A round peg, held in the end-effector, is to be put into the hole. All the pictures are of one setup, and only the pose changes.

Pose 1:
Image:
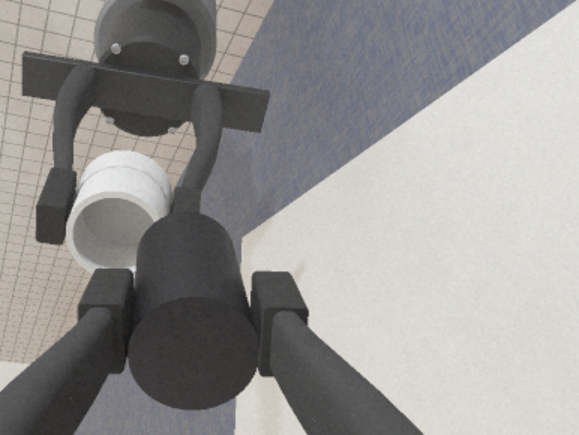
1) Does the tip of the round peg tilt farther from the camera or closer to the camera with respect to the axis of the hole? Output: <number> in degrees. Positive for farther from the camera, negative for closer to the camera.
5

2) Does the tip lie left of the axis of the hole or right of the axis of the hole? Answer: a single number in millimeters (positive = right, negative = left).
24

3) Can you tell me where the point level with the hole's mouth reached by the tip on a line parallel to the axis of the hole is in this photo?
(186, 216)

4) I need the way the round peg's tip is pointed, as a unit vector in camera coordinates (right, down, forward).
[-0.01, -0.40, 0.92]

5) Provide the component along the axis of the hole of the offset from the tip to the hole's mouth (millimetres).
31 mm

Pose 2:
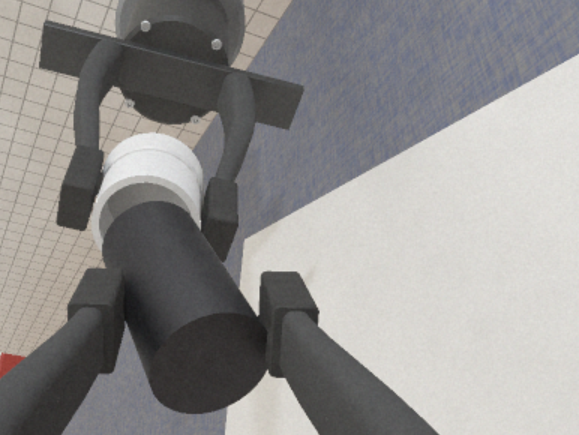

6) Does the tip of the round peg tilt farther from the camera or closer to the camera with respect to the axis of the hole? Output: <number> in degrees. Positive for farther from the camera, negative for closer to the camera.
-1

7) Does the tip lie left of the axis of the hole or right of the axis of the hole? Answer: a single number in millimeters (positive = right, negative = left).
2

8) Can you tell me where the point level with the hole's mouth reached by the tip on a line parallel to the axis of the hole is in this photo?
(153, 224)

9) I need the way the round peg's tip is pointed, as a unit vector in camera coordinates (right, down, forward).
[-0.28, -0.52, 0.81]

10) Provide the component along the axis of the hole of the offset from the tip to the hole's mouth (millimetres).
15 mm

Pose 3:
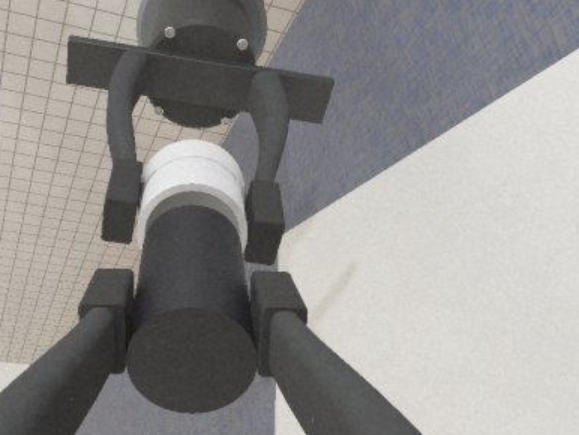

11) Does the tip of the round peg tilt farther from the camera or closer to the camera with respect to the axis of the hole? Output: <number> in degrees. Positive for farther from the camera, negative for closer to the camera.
0

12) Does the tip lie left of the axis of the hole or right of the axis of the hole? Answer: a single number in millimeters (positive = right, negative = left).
0

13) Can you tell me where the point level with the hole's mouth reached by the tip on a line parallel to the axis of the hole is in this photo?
(192, 235)

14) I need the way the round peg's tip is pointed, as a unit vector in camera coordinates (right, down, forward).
[0.03, -0.48, 0.88]

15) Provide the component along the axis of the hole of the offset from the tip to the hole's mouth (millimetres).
10 mm

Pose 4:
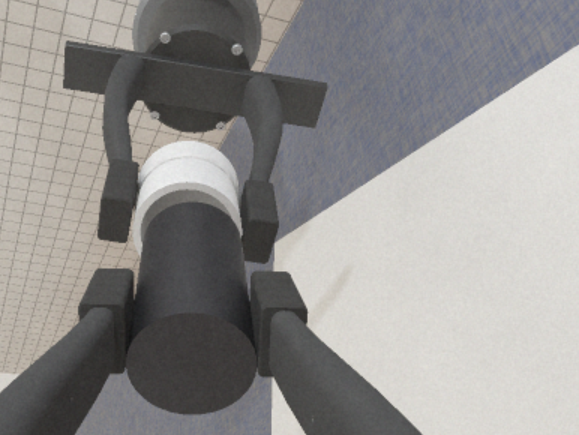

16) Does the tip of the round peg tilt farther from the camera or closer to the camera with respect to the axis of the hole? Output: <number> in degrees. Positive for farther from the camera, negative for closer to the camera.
-3

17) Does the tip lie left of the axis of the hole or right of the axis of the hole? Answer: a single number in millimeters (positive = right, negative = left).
2

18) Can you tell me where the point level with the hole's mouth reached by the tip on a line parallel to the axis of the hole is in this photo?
(192, 228)

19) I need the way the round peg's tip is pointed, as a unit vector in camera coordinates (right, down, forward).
[0.03, -0.51, 0.86]

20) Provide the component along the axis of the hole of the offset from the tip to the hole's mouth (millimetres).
13 mm

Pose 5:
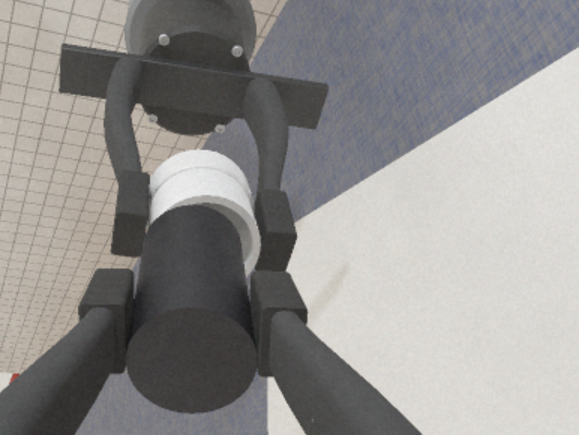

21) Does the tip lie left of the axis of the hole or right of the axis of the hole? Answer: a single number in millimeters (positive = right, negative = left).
-4

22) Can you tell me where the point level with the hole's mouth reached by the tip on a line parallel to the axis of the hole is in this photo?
(191, 241)

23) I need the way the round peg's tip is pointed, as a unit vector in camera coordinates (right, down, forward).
[0.03, -0.48, 0.88]

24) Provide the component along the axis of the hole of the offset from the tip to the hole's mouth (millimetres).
6 mm

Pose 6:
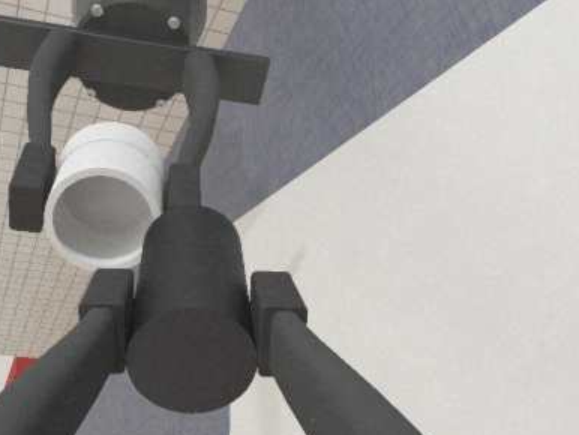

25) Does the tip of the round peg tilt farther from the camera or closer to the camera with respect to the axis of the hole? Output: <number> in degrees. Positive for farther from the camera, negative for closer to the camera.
1

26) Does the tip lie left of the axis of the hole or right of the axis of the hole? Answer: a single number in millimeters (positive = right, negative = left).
28

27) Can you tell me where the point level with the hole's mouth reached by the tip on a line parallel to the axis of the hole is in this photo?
(191, 245)

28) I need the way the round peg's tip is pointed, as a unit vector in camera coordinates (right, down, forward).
[0.03, -0.48, 0.88]

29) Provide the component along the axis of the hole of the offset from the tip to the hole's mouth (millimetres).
3 mm

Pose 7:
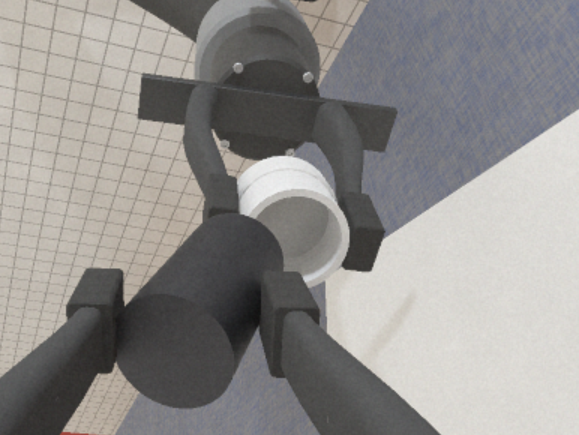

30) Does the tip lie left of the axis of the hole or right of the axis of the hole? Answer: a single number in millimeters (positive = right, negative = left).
-20

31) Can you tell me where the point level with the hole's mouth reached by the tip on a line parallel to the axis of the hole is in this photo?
(231, 241)

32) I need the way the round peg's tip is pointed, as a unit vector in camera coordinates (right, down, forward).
[0.34, -0.38, 0.86]

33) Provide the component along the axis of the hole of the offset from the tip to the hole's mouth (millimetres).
16 mm

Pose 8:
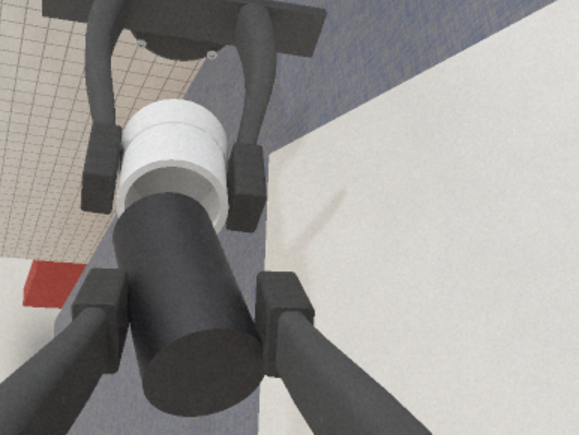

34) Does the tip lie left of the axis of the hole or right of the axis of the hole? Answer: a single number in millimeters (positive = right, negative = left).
-3

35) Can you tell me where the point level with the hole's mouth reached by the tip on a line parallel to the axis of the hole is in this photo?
(163, 209)

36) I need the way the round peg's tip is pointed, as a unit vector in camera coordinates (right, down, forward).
[-0.19, -0.62, 0.76]

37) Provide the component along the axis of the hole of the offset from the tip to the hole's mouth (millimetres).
14 mm
